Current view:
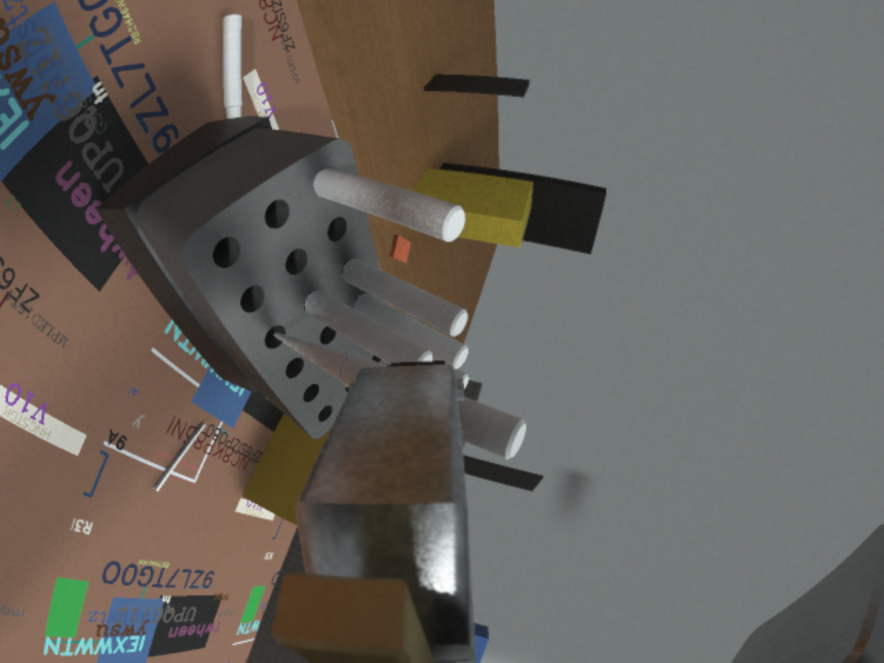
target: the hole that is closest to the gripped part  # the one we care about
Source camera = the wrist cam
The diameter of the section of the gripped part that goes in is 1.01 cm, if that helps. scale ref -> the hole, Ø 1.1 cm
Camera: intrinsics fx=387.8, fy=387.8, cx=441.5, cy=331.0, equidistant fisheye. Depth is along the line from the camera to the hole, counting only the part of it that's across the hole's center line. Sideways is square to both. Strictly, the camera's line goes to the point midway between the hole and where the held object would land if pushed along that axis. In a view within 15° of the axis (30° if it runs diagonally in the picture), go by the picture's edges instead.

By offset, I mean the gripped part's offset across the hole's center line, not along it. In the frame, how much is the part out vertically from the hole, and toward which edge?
1.2 mm, toward the top edge

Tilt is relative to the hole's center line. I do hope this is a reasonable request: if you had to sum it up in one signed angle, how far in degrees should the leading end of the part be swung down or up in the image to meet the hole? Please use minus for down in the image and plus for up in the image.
+7°

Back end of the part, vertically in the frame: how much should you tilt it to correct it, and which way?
7°, down

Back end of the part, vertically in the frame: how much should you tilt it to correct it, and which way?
7°, down

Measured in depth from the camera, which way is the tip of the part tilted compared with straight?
Away from the camera

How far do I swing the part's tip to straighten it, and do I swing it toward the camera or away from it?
8°, toward the camera

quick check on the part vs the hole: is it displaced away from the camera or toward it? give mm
toward the camera, 1.8 mm
